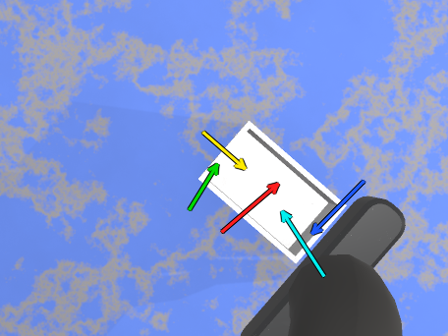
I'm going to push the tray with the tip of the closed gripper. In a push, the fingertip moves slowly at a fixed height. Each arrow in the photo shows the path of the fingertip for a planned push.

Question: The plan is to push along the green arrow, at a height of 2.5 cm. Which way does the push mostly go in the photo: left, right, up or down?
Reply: up

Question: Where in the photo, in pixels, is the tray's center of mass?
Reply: (269, 190)

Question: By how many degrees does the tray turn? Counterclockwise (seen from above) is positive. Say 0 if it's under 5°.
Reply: -27
